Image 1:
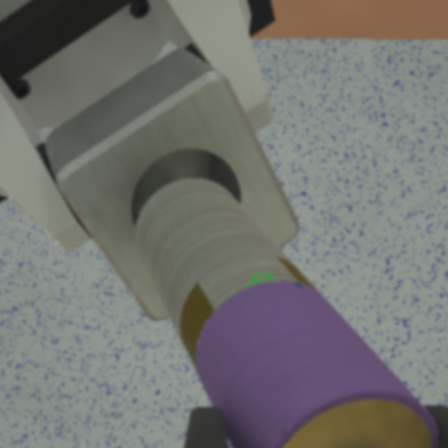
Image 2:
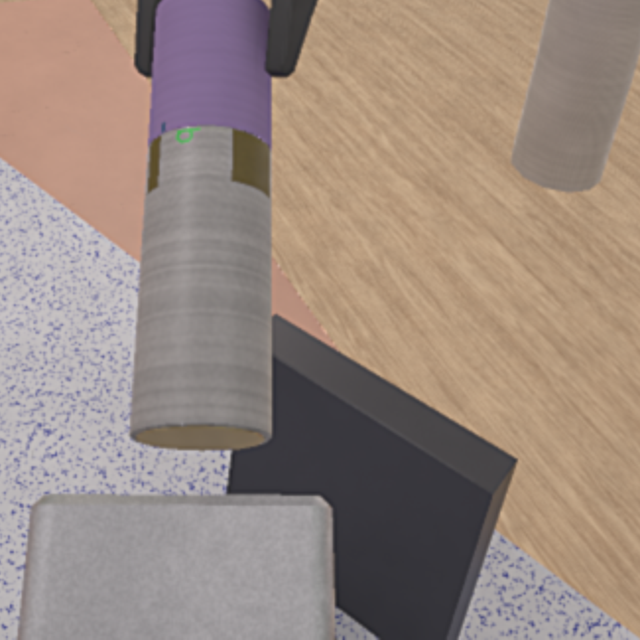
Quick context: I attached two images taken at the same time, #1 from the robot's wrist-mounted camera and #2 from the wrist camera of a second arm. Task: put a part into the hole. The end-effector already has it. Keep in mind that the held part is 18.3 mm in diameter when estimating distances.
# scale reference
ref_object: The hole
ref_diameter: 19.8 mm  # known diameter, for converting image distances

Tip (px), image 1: (188, 231)
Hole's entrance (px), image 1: (186, 205)
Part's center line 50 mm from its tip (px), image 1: (295, 389)
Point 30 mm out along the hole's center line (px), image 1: (236, 273)
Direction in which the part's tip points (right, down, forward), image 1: [-0.20, -0.50, 0.84]
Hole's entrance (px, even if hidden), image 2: (179, 511)
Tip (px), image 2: (200, 439)
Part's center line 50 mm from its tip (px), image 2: (211, 97)
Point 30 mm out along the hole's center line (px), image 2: (188, 277)
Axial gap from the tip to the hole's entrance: 8.6 mm
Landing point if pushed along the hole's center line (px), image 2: (198, 511)
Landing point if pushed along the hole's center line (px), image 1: (176, 214)
